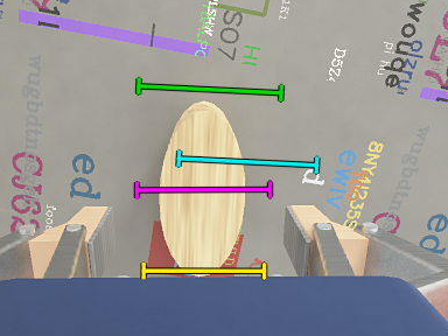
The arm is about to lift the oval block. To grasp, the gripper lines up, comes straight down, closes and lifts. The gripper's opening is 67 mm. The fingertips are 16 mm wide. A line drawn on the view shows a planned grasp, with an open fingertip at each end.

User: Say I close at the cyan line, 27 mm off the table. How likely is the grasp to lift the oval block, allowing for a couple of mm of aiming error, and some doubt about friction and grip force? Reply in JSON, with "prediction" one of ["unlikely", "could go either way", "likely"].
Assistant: {"prediction": "unlikely"}
